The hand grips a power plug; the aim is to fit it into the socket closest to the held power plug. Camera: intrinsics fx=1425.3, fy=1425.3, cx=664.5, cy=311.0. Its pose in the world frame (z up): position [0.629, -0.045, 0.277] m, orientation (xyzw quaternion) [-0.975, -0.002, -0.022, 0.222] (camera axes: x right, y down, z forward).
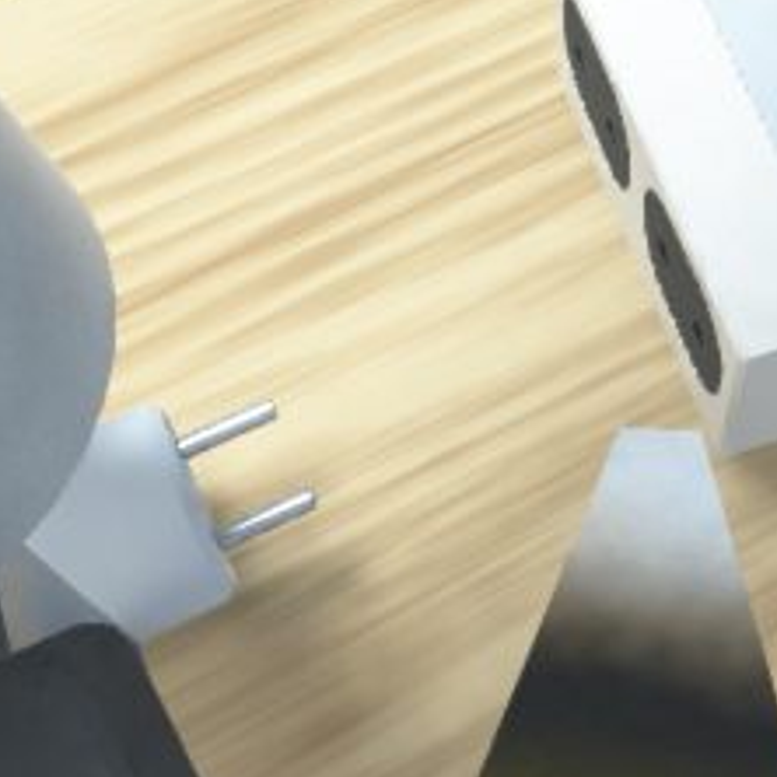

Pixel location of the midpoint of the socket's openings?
(680, 292)

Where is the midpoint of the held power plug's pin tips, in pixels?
(294, 451)

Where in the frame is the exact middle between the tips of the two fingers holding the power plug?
(101, 545)

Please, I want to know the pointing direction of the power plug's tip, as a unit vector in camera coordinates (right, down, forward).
[0.88, -0.41, 0.23]

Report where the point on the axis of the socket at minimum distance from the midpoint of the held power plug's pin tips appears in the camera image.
(285, 421)

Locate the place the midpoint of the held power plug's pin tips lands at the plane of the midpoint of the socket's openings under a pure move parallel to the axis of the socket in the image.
(692, 319)

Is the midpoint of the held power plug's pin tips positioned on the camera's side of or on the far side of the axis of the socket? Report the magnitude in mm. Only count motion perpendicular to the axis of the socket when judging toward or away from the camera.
Hard to tell from this view: probably between 11 mm to the camera's side and 3 mm to the far side. A closer look or another angle would help.

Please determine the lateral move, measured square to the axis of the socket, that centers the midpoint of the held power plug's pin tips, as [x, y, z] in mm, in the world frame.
[-2.2, 5.8, -0.1]

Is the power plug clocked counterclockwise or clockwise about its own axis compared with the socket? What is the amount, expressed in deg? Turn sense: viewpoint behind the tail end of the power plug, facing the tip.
clockwise, 1.6°

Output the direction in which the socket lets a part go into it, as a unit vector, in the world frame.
[0.94, 0.35, 0.00]

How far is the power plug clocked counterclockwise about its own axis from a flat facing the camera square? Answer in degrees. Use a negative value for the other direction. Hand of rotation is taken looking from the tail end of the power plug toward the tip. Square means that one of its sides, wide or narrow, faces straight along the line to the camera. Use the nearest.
21.5
